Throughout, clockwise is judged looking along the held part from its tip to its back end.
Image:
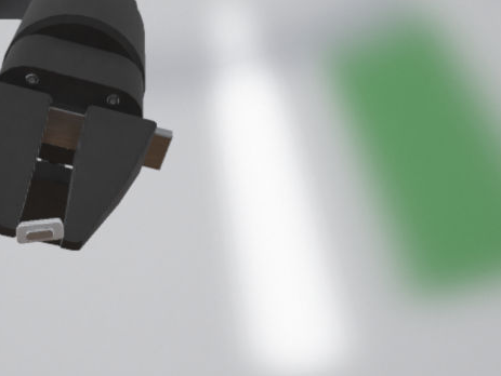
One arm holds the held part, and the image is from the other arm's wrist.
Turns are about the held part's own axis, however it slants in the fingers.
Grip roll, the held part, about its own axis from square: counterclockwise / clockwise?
Counterclockwise
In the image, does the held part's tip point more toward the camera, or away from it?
Toward
